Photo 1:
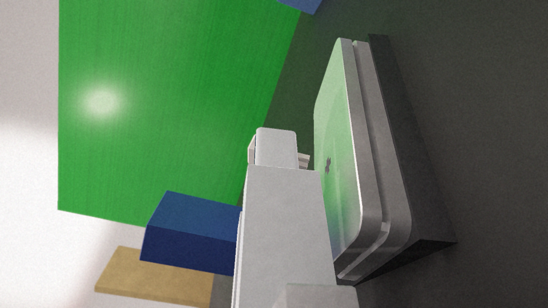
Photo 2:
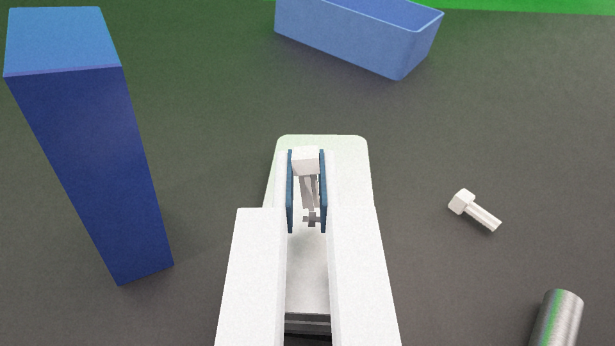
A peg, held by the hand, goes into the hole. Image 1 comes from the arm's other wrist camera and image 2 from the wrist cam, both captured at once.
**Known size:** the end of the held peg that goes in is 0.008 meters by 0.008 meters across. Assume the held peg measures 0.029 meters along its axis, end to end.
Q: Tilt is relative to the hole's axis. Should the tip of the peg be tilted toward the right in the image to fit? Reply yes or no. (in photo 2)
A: no
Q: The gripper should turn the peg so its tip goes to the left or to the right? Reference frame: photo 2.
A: So the tip goes to the left.
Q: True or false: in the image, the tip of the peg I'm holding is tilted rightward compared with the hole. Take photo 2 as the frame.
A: True
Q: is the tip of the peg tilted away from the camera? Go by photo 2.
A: no
